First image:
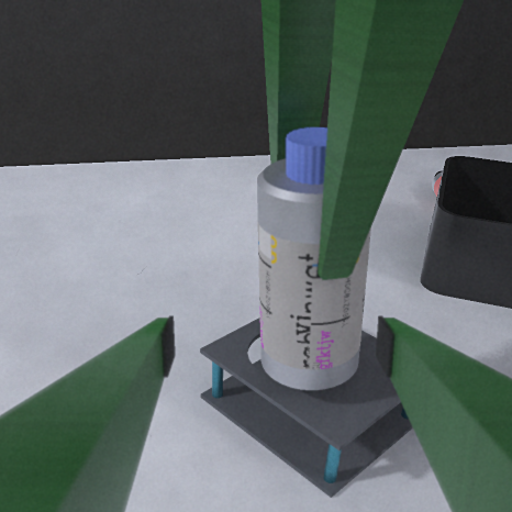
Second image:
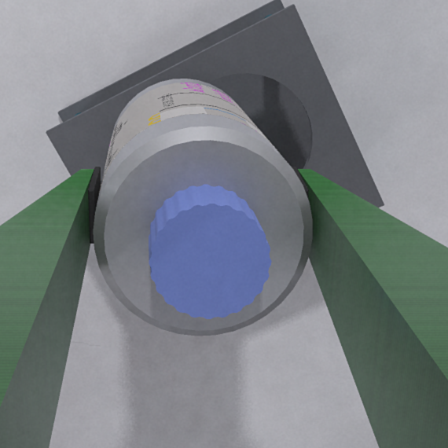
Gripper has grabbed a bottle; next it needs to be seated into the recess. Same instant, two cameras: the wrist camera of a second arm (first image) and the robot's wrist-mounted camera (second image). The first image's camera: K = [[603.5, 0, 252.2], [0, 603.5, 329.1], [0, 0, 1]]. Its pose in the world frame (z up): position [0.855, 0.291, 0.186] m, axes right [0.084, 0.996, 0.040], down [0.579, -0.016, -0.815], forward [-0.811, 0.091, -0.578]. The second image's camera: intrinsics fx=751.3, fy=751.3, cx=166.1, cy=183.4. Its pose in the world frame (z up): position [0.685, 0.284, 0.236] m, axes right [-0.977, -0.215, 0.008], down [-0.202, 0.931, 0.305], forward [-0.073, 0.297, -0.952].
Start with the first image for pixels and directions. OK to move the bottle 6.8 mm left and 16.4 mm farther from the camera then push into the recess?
Not yet. Tilt the bottle's back end 4° right, pivoting on its leading end. Then make that move, and slide it straight in.
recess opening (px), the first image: (293, 352)
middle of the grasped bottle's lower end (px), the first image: (309, 362)
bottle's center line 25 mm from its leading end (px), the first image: (311, 309)
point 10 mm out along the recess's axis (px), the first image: (295, 334)
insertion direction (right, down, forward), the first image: [-0.04, 0.82, 0.58]
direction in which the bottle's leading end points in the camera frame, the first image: [0.03, 0.82, 0.58]
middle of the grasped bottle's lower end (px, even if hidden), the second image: (181, 148)
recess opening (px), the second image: (242, 142)
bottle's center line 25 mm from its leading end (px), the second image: (186, 169)
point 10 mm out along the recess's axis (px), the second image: (246, 152)
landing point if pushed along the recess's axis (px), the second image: (180, 140)
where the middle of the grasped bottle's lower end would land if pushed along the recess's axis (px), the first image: (307, 378)
